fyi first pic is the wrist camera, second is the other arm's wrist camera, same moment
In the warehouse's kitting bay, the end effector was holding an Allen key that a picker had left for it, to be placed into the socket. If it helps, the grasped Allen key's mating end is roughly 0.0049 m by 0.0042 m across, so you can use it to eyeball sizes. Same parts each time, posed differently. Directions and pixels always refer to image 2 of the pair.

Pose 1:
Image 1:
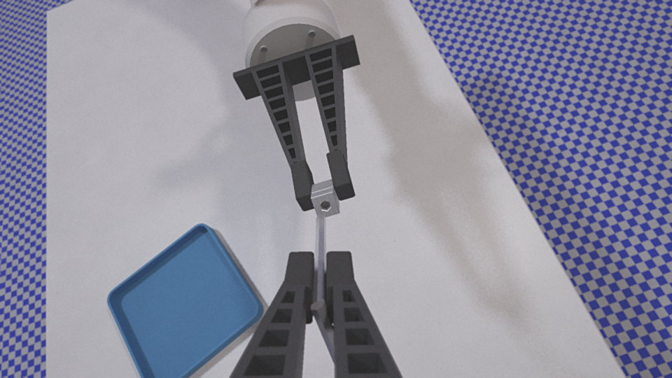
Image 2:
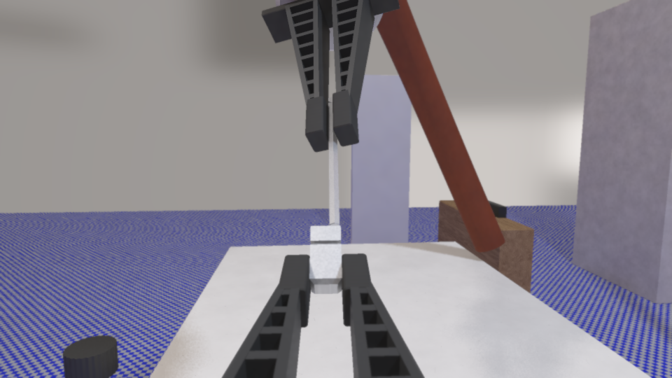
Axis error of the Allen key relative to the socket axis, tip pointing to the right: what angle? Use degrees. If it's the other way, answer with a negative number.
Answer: 0.1

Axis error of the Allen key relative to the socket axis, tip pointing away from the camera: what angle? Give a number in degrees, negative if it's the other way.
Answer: -1.1
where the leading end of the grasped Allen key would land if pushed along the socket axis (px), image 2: [334, 237]

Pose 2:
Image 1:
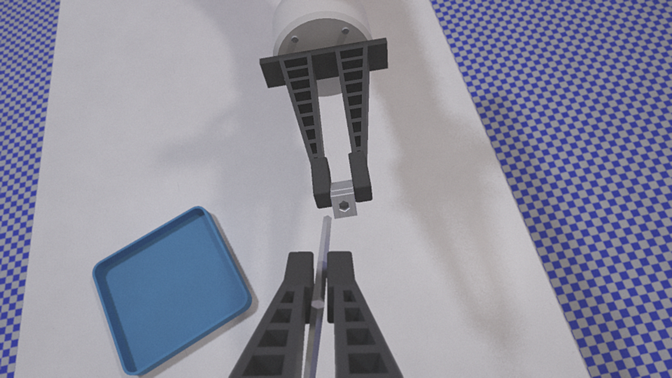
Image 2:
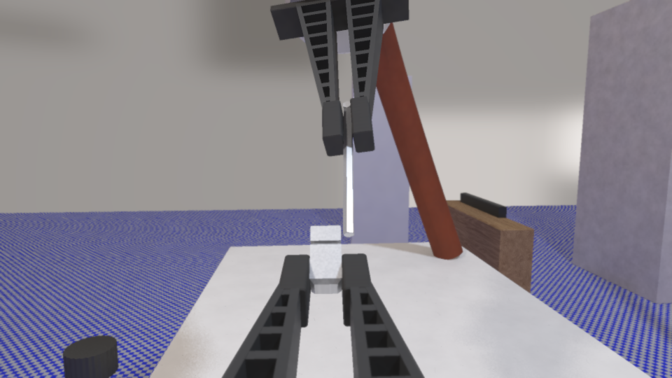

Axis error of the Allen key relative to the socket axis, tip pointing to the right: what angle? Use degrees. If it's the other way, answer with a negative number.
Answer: -1.8

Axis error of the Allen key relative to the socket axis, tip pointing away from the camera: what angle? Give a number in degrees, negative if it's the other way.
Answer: 0.0
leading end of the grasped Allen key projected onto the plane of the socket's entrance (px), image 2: [348, 238]

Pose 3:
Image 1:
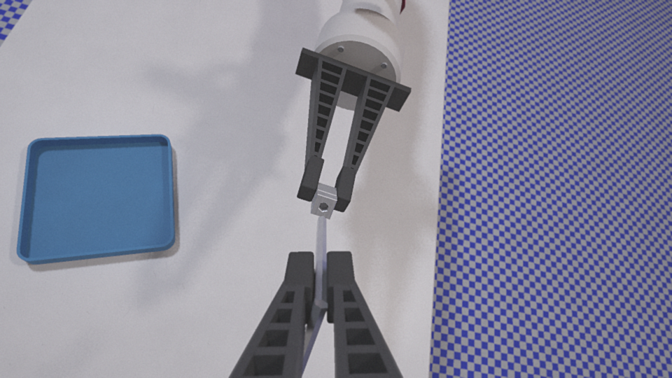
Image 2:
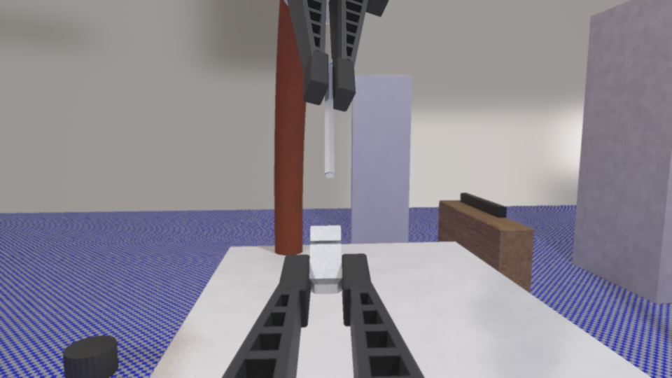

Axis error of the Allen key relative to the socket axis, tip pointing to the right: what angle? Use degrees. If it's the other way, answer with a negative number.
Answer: 0.0

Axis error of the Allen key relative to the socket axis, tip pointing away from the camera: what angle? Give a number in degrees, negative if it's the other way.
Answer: 0.0
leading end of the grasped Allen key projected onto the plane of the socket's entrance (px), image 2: [330, 229]

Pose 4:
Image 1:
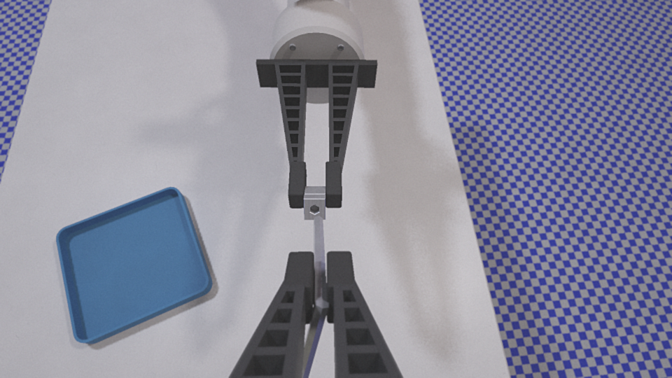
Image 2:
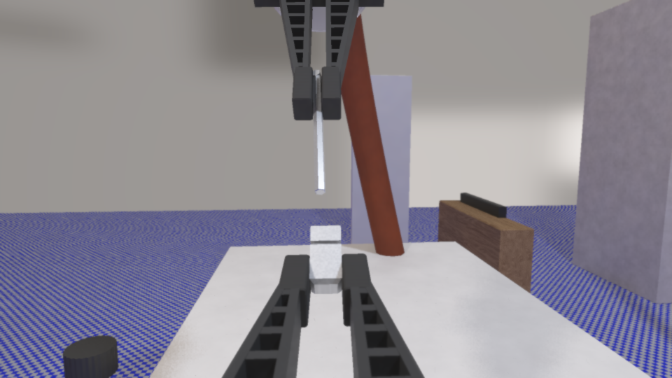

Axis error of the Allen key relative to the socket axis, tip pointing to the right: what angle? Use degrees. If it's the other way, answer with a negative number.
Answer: 1.7

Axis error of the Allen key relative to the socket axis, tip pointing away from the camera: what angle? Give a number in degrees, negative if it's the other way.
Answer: -0.1
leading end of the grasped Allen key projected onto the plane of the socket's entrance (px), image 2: [319, 230]

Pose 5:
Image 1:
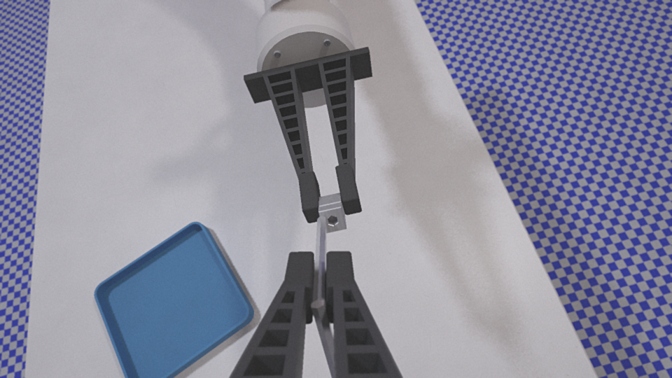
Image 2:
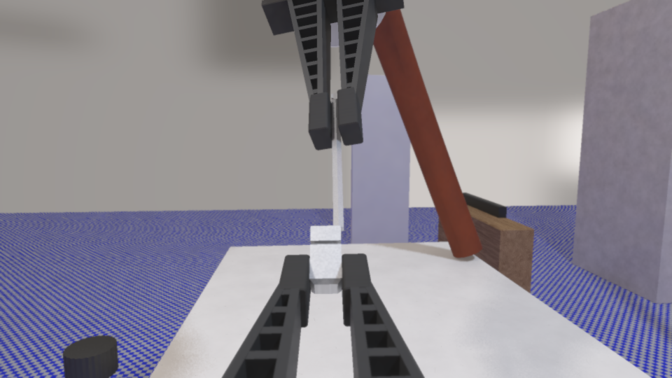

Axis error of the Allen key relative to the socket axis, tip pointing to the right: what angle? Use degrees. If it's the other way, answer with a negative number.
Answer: 0.0

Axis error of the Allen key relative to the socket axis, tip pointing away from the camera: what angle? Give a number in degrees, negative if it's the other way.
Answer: 0.0
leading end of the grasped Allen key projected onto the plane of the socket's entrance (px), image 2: [338, 230]
